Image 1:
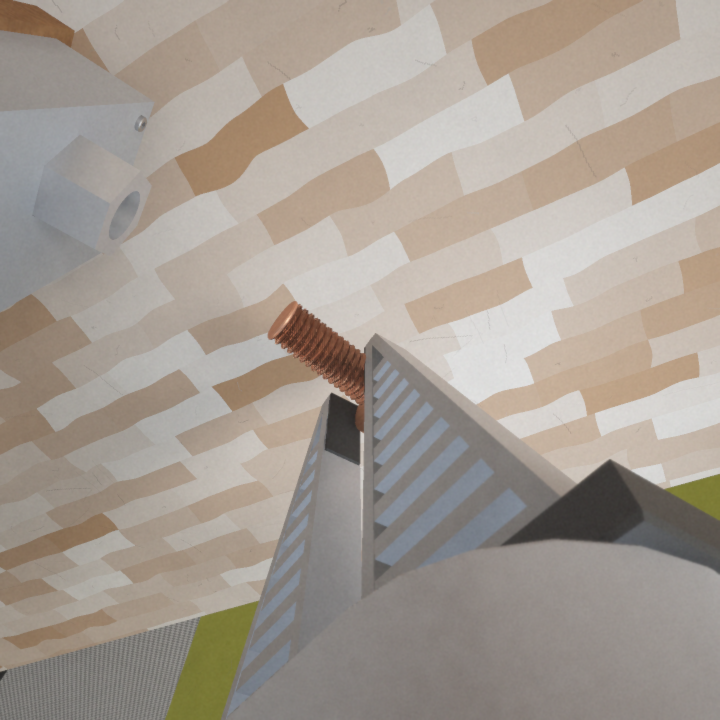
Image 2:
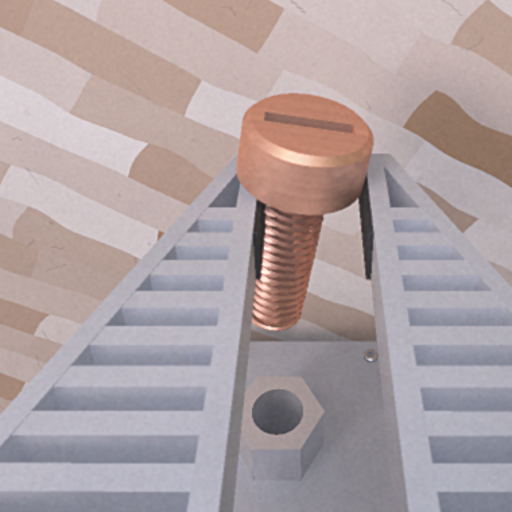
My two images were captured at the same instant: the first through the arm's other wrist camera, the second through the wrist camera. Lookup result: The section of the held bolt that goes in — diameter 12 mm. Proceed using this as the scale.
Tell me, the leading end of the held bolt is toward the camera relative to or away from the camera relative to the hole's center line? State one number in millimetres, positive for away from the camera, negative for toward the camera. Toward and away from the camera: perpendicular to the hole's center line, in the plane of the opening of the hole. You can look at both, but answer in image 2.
-5
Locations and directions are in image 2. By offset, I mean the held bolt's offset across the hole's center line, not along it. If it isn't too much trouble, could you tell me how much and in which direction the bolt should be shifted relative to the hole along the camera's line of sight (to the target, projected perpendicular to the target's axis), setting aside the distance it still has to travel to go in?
5 mm away from the camera
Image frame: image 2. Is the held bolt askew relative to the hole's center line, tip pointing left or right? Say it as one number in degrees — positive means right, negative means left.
-10
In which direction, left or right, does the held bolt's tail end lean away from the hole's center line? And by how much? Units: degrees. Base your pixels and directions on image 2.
right, 10°
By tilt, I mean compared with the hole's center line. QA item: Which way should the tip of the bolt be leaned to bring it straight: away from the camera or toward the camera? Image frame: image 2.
The tip should be leaned 2° away from the camera.
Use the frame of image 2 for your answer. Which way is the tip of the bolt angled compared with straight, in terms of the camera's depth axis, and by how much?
Toward the camera, 2°
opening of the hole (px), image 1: [124, 215]
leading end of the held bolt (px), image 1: [280, 318]
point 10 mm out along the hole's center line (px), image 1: [165, 238]
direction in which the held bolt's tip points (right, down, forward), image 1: [-0.74, -0.57, -0.35]
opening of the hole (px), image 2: [277, 411]
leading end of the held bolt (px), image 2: [273, 310]
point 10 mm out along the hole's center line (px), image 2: [276, 386]
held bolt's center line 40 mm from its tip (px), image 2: [304, 148]
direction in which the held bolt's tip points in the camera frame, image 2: [-0.17, 0.83, 0.53]
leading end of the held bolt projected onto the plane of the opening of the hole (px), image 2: [279, 431]
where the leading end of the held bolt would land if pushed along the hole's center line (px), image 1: [112, 223]
